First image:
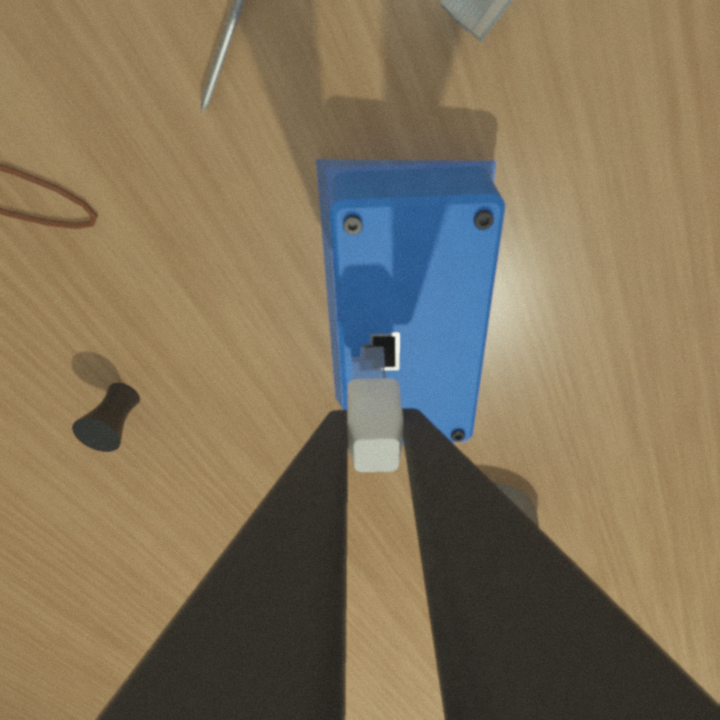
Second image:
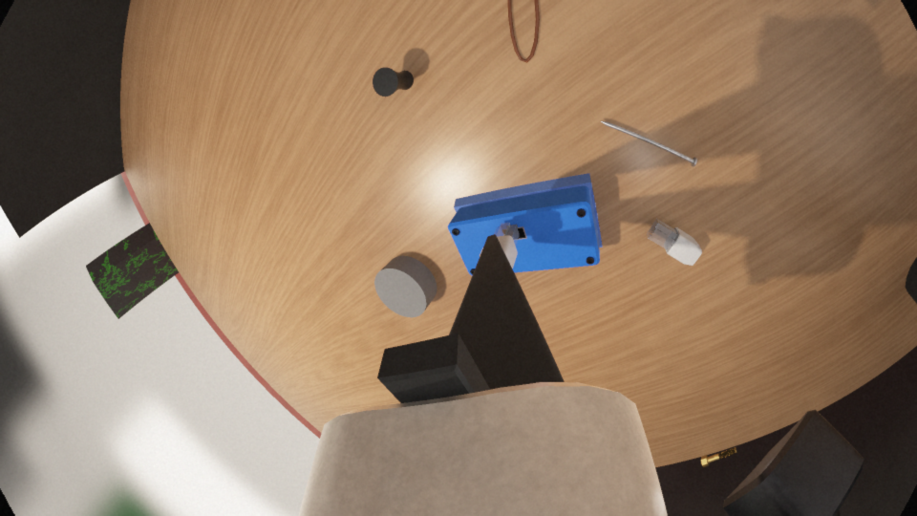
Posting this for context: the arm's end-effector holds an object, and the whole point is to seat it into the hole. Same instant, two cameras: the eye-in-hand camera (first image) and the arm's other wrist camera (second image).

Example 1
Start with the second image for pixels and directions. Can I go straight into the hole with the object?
No. Move the object 4 mm to the right and 2 mm further from the camera. Then guide it straight in.
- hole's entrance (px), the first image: [384, 352]
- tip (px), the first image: [371, 362]
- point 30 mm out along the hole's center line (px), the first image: [391, 427]
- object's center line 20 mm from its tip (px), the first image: [374, 411]
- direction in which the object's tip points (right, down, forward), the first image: [-0.02, -0.63, 0.78]
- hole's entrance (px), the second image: [514, 234]
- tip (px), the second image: [508, 230]
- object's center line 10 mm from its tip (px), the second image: [504, 240]
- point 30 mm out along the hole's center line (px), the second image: [502, 267]
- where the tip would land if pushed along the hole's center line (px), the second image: [508, 228]
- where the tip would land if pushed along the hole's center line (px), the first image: [371, 358]
